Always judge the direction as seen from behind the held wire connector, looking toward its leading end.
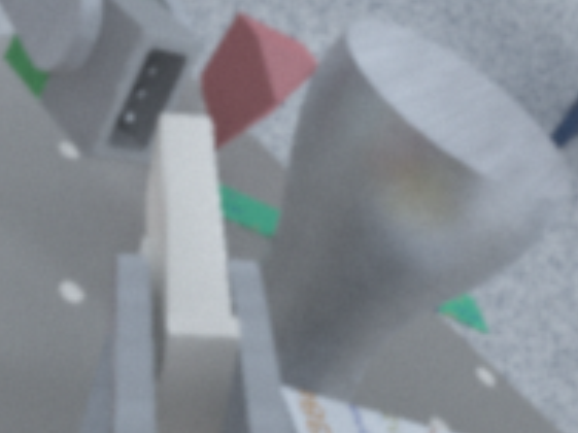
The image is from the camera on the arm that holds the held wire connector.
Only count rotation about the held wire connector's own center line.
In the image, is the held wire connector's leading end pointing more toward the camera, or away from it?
away
